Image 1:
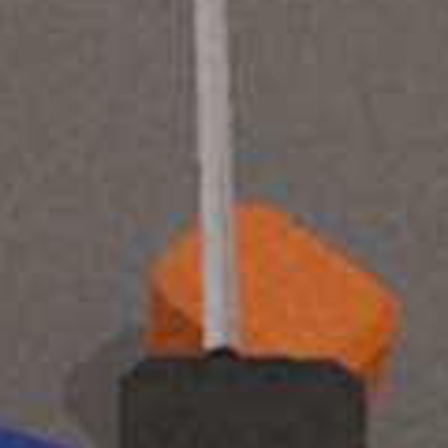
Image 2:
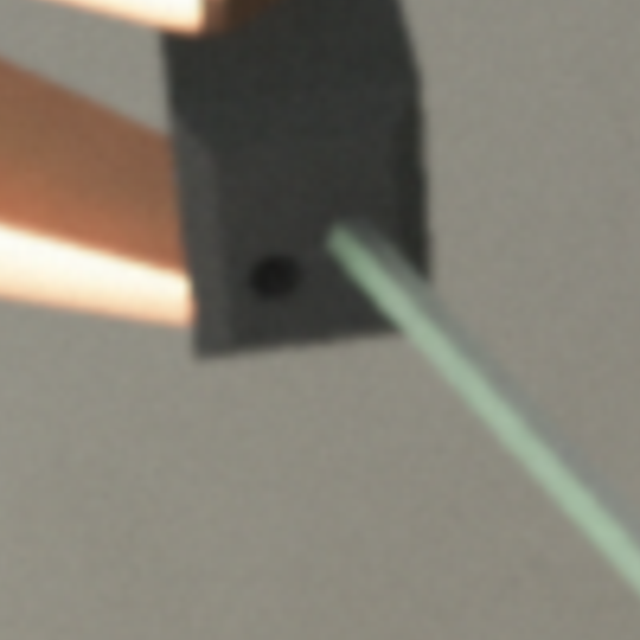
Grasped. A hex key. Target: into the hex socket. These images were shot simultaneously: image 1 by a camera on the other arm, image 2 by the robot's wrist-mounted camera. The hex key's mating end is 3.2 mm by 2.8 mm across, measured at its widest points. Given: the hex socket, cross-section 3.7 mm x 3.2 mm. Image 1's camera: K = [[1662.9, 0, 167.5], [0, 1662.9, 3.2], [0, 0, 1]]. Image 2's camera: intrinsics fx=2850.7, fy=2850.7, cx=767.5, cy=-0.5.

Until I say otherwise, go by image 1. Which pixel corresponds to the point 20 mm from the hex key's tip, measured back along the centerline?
[215, 161]
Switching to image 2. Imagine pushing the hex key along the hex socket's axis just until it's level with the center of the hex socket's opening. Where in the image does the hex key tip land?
[347, 223]
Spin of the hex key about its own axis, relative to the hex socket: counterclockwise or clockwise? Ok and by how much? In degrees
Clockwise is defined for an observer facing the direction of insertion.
Hard to tell from this view: somewhere between 25° clockwise and 4° counterclockwise. A closer look or another angle would help.
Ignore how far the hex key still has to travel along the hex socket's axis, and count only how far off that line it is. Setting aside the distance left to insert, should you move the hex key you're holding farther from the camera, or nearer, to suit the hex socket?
Farther
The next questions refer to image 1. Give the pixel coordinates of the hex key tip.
[222, 354]
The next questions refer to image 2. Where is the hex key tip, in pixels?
[349, 235]
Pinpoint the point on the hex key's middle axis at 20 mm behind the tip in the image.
[501, 401]
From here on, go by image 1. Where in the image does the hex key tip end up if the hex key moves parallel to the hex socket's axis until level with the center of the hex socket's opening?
[222, 371]
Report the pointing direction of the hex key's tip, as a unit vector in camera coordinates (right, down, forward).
[0.01, 0.76, -0.65]
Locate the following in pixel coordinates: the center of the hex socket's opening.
[266, 362]
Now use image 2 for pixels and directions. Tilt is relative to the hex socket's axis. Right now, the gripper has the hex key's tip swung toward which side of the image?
Left
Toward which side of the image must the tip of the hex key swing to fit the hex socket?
Right
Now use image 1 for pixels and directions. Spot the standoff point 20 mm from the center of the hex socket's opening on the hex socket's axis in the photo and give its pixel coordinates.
[261, 128]
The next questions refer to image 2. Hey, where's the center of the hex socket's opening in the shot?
[276, 277]
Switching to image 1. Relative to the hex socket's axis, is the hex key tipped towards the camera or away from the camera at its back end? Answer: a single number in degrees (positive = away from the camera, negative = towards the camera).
19
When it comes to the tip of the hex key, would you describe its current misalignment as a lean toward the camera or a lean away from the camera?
Toward
